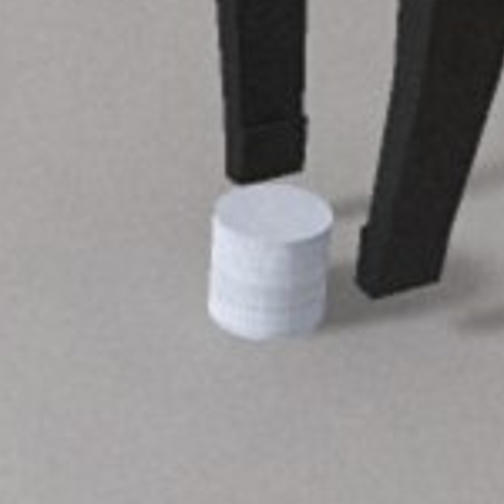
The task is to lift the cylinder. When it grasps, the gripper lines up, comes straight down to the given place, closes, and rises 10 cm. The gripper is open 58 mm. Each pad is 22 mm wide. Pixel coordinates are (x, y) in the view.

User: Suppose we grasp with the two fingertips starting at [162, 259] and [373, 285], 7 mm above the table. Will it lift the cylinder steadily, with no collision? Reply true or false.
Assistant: true
